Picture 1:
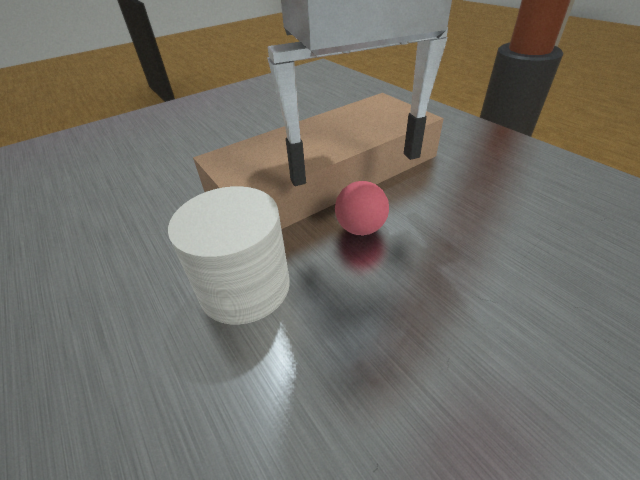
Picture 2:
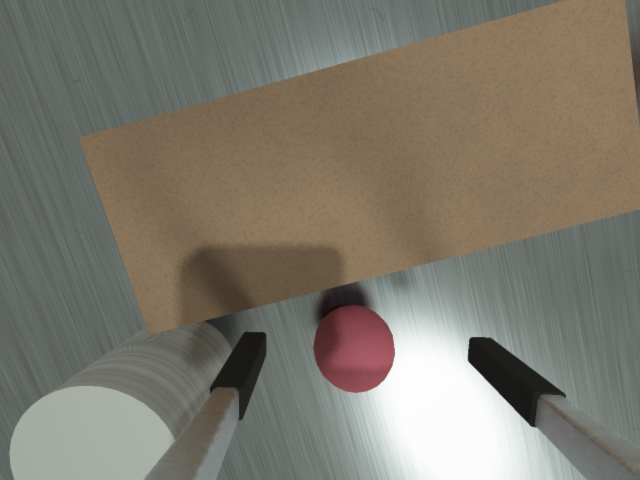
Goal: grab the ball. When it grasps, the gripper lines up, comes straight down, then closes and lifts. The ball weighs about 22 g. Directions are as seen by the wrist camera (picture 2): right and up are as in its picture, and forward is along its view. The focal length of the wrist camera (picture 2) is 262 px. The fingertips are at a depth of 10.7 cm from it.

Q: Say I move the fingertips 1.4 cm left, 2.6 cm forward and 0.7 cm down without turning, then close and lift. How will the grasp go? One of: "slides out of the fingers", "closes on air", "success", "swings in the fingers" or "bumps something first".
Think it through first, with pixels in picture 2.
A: Open fingertips: [250, 337] and [411, 341]
Their height above the table: 2.2 cm
Way in: clear.
The fingers overlap it by 1.9 cm from their tips.
Width at the pads: 4.0 cm
Once gripped, the pads press on it about 10° from head-on.
Weight: about 22 g
Center of mass: [353, 346], 0.4 cm horizontally from the middle of where it's gripped
The pads can hold that.
Answer: success

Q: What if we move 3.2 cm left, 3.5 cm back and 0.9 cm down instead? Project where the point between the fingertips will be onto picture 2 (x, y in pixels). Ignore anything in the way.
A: [271, 434]

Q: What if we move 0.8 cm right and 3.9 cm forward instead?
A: [368, 318]

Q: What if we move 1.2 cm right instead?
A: [397, 346]

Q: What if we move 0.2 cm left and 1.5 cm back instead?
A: [367, 363]

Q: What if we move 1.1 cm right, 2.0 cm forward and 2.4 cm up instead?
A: [382, 279]

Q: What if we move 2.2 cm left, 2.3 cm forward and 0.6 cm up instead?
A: [313, 315]
